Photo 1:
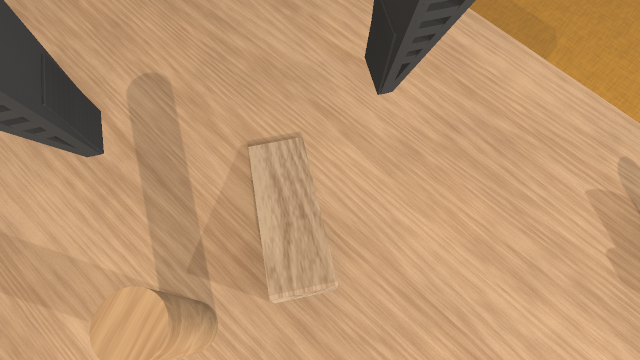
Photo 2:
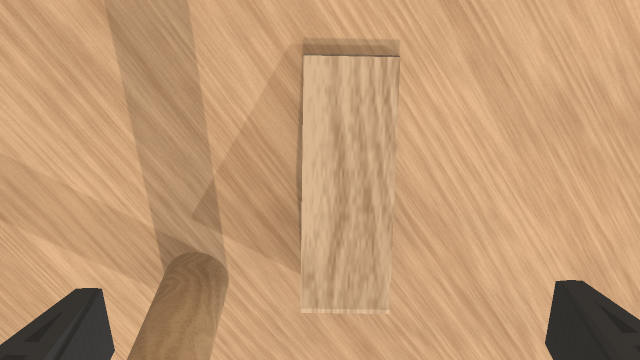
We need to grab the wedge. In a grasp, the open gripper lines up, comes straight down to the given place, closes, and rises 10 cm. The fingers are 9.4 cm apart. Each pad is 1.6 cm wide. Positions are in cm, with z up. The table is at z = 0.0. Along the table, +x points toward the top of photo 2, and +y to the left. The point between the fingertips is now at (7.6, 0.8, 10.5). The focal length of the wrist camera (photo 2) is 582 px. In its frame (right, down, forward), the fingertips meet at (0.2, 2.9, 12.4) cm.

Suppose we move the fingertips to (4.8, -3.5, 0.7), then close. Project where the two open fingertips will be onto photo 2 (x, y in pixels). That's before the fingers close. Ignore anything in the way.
(313, 218) and (557, 213)

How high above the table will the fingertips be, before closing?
0.7 cm

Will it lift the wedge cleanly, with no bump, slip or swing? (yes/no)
no
